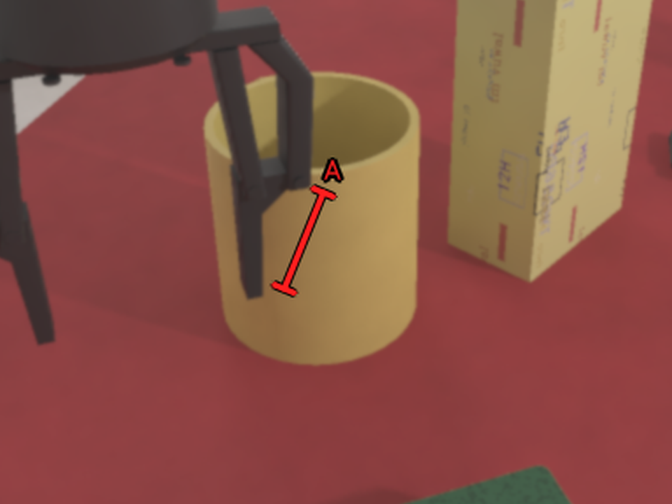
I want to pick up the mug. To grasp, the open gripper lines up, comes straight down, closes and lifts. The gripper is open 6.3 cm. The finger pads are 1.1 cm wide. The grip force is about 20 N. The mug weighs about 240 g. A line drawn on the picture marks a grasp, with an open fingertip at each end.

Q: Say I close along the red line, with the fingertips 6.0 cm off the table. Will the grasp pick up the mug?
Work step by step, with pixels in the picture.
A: Open fingertips: [284, 288] and [323, 192]
Way in: clear.
The fingers overlap it by 3.0 cm from their tips.
Width at the pads: 0.4 cm
Once gripped, the pads press on it head-on.
Weight: about 240 g
Center of mass: [312, 220], 4.6 cm horizontally from the middle of where it's gripped
The pads can hold that.
Answer: Yes.
